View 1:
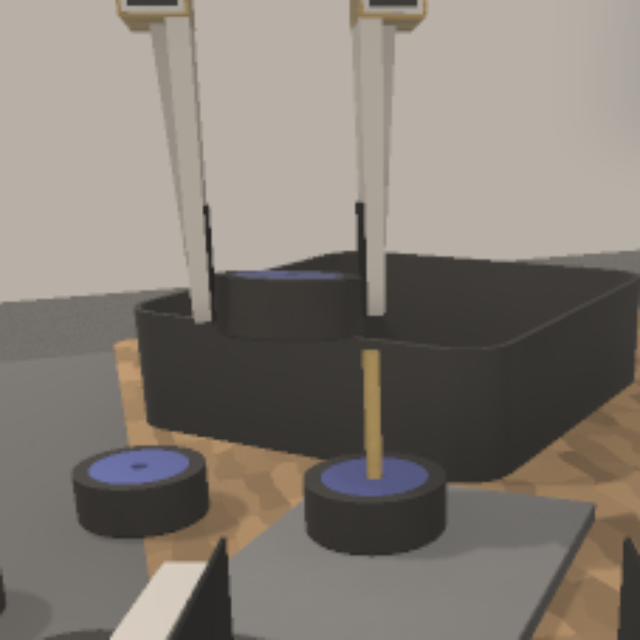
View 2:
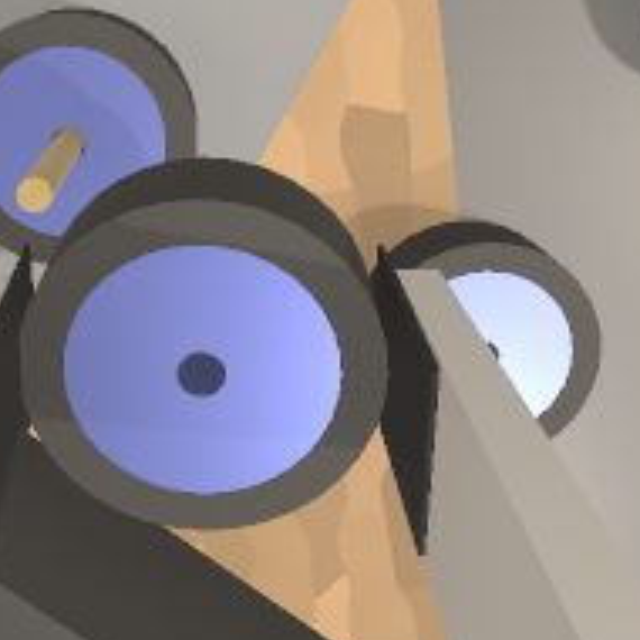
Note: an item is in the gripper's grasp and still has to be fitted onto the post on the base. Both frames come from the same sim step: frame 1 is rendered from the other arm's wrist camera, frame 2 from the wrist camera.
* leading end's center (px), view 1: (289, 333)
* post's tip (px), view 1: (370, 351)
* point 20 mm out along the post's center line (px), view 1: (368, 277)
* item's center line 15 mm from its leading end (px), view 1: (288, 278)
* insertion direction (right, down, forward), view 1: [0.01, 0.93, 0.37]
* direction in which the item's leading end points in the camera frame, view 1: [-0.03, 0.96, 0.27]
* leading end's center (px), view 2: (207, 312)
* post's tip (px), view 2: (34, 195)
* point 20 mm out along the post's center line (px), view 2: (5, 238)
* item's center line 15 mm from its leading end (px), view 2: (201, 370)
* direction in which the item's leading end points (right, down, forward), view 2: [0.05, -0.33, 0.94]
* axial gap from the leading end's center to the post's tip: 3 mm
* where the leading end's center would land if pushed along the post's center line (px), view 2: (207, 304)
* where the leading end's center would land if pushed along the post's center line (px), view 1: (289, 343)

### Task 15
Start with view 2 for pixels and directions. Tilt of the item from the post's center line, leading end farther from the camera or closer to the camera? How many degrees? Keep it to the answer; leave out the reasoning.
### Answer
closer, 6°

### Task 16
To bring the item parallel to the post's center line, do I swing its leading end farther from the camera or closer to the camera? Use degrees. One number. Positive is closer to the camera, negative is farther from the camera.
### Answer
-6

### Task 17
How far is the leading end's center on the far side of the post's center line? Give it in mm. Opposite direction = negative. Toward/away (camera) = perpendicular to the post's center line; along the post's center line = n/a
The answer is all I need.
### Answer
9

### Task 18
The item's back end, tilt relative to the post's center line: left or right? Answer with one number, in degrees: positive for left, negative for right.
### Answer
2

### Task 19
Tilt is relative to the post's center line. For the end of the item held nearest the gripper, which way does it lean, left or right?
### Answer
left
